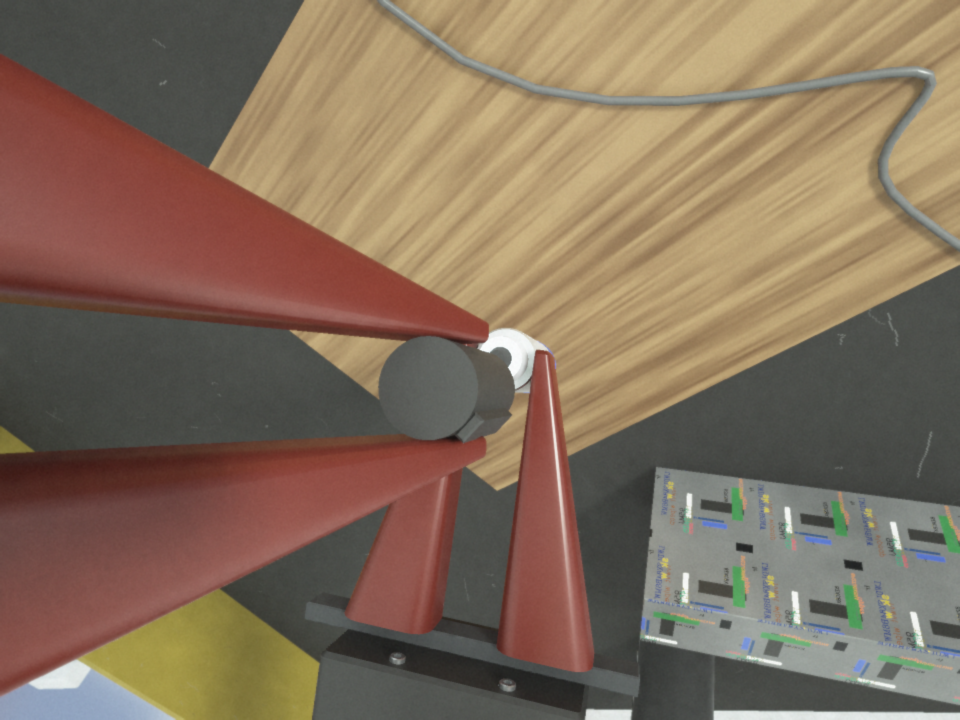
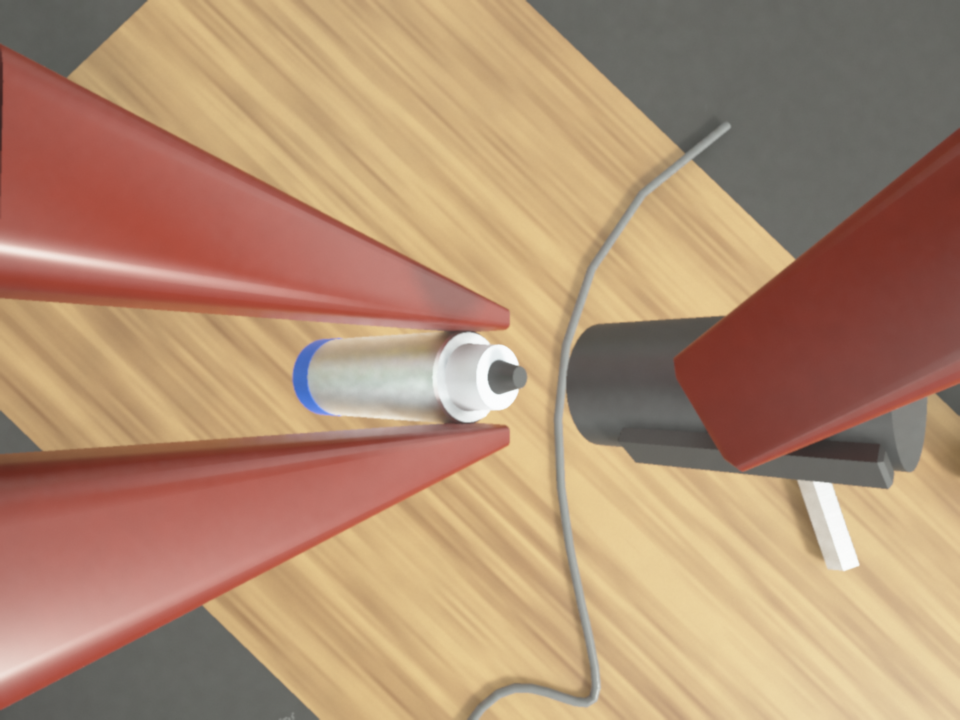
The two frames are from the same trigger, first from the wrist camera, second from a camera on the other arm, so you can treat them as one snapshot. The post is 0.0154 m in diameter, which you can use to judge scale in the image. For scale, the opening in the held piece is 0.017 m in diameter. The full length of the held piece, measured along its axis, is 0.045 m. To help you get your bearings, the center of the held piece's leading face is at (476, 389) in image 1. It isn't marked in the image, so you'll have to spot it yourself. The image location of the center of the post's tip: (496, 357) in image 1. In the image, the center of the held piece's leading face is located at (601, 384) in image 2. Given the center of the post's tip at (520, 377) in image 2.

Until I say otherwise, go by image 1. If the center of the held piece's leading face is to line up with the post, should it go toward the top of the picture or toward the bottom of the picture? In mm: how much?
9.8 mm up
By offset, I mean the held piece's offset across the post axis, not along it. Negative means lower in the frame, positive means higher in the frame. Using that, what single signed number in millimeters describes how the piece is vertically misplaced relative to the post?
-9.8 mm
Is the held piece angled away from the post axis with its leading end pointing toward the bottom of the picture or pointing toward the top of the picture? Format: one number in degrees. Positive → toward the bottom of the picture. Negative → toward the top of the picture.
0.0
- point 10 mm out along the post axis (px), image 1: (489, 355)
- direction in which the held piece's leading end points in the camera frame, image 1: [0.22, 0.05, 0.98]
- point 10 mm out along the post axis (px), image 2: (558, 377)
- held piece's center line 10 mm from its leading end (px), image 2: (654, 384)
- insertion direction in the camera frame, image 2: [-0.72, 0.02, 0.69]
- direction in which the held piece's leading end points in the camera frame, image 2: [-0.72, 0.02, 0.69]
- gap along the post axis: 26.3 mm
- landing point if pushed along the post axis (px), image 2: (488, 383)
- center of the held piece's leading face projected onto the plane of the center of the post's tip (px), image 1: (495, 389)
